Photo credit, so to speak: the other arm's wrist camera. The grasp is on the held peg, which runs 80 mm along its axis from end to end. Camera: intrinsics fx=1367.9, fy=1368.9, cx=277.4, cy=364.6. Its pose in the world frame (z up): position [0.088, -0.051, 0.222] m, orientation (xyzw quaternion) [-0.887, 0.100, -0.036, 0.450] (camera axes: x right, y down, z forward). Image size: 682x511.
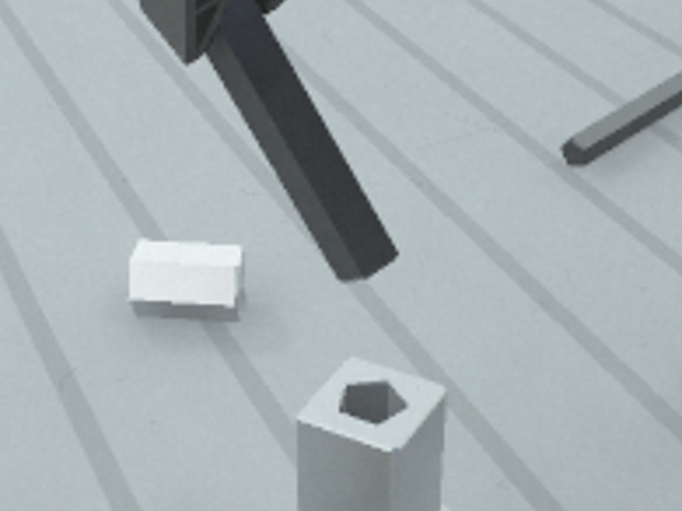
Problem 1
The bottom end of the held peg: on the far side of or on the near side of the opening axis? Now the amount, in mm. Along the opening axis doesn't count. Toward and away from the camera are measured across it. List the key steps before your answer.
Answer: Lower end at (373, 267), opening at (372, 400)
Gap along the axis ≈ 24.3 mm
Pushed straight in, it lands at (370, 400)
Its miss has a component of 0.4 px to the far side
Scale that way ≈ 3.96 px/mm
Offset = 0.4 / 3.96 = 0.1 mm
=> Far side, 0.1 mm

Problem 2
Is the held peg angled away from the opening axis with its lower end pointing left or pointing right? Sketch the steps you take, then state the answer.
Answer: Lower end at (373, 267)
30 mm back along its center line: (268, 85)
If it were straight, that would be at (376, 74)
The difference has a component of 111.0 px left
At about 7.38 px/mm, that's 111.0 / 7.38 = 15.0 mm
Its tail end leans asin(15.0 / 30) = 30° that way, so its lower end points right
=> Right

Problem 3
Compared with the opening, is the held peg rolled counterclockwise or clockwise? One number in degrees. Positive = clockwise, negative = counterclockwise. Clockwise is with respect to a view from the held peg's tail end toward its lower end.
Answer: 17

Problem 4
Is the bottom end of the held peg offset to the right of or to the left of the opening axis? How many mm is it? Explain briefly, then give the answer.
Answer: Lower end at (373, 267), opening at (372, 400)
Gap along the axis ≈ 24.3 mm
Pushed straight in, it lands at (370, 400)
Its miss has a component of 1.4 px left
Scale that way ≈ 6.46 px/mm
Offset = 1.4 / 6.46 = 0.2 mm
=> Left, 0.2 mm

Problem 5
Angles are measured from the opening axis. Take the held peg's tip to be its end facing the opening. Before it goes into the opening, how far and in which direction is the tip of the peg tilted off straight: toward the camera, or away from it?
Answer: 17° toward the camera

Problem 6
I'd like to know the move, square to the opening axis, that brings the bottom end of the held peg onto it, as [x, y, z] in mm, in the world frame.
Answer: [0.2, -0.2, 0.0]

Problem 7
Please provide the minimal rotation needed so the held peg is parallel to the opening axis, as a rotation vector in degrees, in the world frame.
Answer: [23, 25, 0]

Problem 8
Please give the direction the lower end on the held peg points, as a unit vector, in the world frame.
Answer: [0.41, -0.37, -0.83]

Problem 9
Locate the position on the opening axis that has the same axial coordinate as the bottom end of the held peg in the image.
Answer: (374, 268)
